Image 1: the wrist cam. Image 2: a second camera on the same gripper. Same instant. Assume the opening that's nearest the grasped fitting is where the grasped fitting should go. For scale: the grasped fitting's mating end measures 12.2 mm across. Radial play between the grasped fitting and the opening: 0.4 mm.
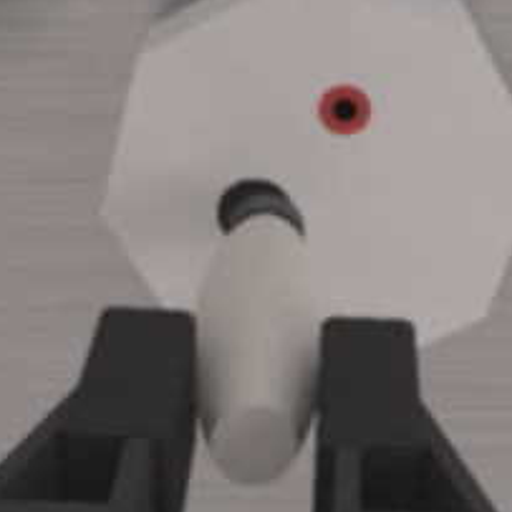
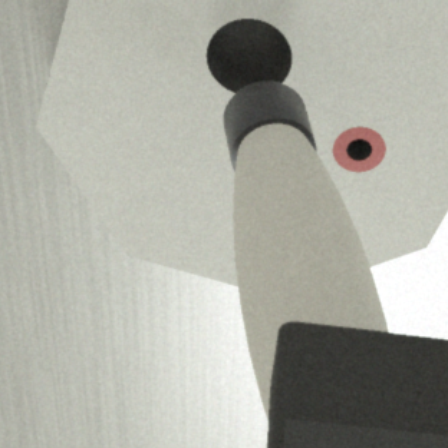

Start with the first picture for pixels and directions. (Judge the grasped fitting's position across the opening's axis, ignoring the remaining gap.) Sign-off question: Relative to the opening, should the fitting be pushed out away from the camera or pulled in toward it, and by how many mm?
Out away from the camera, 3 mm
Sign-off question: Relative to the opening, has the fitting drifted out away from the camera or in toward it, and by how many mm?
In toward the camera, 3 mm
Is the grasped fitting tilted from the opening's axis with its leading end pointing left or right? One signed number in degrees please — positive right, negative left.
-1
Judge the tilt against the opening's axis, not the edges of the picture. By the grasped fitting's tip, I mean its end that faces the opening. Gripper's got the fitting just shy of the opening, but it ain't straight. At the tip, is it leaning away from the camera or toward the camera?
Away
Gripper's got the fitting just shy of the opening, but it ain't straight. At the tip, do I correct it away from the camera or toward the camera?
Toward
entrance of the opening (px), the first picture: (255, 214)
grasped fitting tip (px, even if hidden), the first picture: (266, 229)
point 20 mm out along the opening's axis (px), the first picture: (246, 268)
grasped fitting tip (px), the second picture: (264, 115)
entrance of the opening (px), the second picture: (249, 58)
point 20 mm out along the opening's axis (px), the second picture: (246, 131)
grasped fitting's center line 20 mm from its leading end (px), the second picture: (285, 201)
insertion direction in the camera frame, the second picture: [-0.04, -0.72, 0.69]
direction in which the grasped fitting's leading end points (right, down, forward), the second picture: [-0.19, -0.75, 0.64]
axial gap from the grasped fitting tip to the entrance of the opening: 11 mm
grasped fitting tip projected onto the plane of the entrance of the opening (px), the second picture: (265, 74)
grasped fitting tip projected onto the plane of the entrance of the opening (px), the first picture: (270, 200)
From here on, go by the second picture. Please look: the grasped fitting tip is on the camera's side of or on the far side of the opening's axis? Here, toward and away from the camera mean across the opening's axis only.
far side
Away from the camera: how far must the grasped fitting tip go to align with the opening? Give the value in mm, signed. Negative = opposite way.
-3
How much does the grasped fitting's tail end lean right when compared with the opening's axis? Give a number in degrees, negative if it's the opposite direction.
9
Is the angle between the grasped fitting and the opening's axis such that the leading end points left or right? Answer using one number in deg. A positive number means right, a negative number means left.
-9
